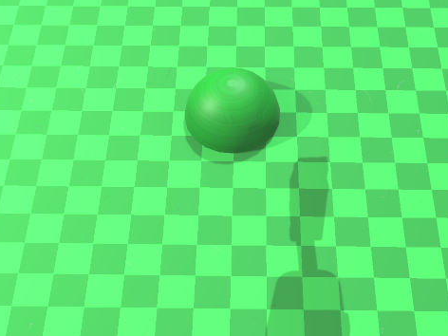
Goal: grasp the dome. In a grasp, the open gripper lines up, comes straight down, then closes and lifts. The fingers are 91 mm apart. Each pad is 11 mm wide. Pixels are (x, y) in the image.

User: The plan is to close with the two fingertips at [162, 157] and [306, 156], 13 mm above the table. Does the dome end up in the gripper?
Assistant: No.
